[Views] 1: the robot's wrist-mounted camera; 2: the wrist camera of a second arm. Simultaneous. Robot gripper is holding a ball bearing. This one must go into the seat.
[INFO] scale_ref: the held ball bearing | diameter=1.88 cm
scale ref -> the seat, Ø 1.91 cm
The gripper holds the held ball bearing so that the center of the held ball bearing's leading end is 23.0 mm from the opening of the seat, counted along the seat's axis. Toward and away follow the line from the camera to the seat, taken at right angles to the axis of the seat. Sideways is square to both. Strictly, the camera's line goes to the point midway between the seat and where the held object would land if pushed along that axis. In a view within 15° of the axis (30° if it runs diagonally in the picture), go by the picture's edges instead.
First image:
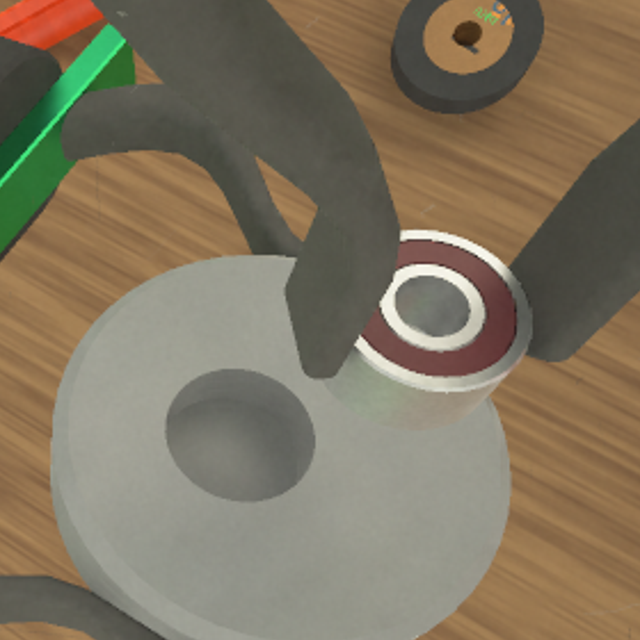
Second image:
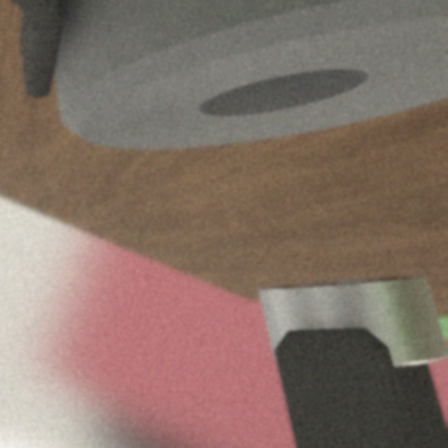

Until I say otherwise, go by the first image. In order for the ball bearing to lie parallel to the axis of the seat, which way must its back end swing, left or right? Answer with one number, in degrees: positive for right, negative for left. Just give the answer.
0

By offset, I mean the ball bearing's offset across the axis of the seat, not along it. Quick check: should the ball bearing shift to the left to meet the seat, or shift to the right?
It should shift to the left.

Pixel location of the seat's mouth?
(239, 433)

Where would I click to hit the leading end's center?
(400, 350)

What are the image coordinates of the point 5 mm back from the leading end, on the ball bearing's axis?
(417, 326)

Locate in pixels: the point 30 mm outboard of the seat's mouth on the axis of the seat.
(298, 310)

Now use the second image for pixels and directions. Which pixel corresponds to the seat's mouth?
(279, 95)

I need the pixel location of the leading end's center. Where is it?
(337, 283)

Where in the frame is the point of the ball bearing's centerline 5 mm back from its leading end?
(348, 324)

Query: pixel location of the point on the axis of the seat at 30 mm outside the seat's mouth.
(347, 354)

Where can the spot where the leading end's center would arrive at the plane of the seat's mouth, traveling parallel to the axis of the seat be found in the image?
(292, 111)

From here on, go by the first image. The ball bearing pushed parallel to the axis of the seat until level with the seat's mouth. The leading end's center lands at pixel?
(337, 438)
